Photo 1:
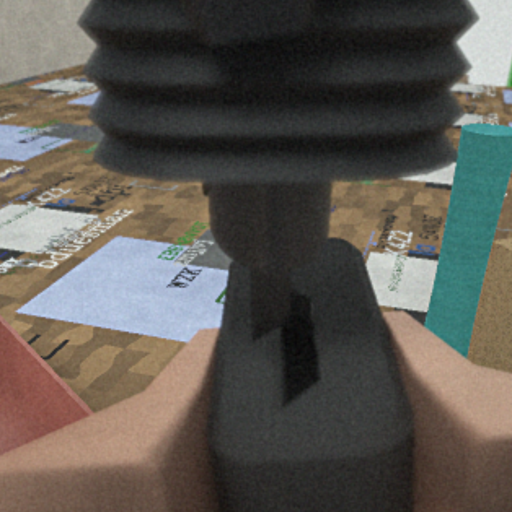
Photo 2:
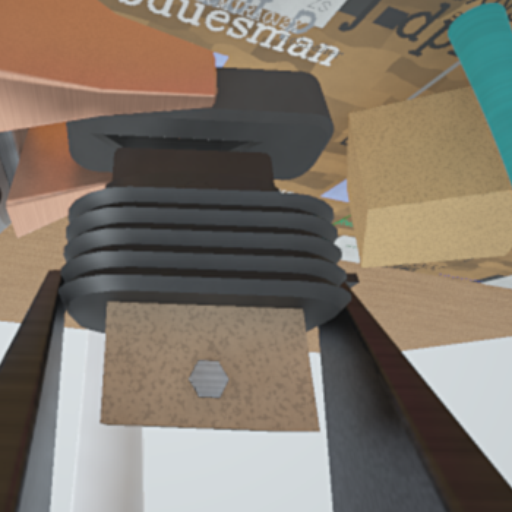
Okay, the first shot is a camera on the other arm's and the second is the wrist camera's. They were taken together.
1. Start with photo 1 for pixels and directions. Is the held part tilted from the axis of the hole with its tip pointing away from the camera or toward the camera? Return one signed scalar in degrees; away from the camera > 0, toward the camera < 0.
0.7
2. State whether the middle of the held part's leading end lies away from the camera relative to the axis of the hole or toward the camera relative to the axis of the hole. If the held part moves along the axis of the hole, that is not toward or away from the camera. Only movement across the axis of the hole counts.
away
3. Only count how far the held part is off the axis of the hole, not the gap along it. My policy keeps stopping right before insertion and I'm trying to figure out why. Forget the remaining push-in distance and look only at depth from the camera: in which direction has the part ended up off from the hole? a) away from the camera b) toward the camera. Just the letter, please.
a
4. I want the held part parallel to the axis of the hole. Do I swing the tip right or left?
right
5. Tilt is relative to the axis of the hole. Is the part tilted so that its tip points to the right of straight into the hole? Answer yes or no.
no
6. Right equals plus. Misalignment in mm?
-3 mm
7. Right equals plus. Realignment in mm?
3 mm
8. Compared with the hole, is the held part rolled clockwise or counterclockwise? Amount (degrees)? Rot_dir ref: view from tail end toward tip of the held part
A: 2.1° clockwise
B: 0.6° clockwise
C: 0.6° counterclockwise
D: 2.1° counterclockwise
D
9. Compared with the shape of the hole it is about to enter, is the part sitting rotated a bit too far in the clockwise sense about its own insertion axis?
No
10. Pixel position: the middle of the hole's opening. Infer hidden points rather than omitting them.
(297, 328)
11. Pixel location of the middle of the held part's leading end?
(267, 283)
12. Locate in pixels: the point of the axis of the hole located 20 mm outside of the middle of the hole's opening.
(284, 176)
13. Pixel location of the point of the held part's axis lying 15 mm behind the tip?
(268, 168)
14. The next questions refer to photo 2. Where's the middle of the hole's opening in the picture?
(175, 147)
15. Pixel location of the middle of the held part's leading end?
(190, 155)
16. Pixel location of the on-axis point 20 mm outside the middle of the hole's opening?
(178, 216)
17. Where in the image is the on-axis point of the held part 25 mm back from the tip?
(194, 258)
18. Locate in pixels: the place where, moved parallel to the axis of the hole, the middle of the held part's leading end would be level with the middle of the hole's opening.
(189, 138)
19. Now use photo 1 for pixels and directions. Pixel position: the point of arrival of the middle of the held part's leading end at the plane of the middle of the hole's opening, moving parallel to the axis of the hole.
(271, 321)
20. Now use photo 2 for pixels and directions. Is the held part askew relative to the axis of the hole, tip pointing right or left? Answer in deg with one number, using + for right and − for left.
1.7
